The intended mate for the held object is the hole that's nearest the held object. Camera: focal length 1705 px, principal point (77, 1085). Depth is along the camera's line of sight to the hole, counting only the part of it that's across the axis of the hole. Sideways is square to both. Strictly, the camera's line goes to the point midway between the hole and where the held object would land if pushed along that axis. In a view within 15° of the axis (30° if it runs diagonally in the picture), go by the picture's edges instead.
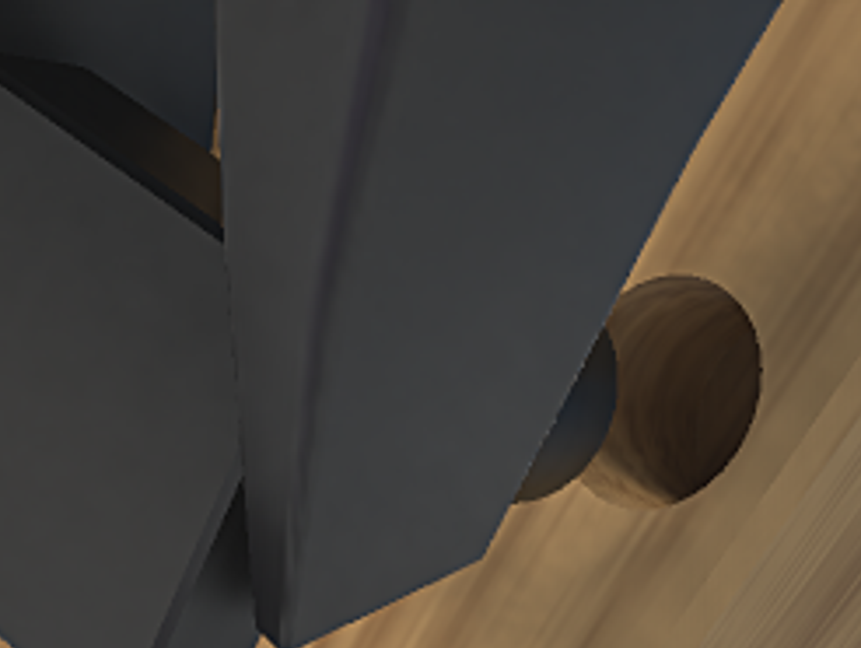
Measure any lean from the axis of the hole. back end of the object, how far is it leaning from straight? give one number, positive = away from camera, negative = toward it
-5°
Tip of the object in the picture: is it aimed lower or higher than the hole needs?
higher
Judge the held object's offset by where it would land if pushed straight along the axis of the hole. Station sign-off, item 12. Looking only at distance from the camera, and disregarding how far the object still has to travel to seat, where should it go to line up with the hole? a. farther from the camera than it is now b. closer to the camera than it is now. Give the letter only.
b
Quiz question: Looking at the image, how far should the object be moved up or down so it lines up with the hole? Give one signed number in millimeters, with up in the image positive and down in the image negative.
+1.3 mm
